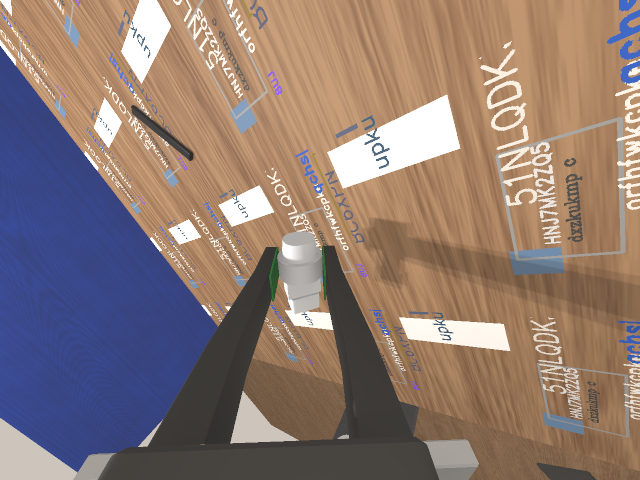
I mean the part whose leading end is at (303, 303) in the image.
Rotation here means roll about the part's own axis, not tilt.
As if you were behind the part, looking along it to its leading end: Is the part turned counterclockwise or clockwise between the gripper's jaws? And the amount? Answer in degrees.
19° counterclockwise
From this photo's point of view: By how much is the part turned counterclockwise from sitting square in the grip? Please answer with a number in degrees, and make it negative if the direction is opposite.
+19
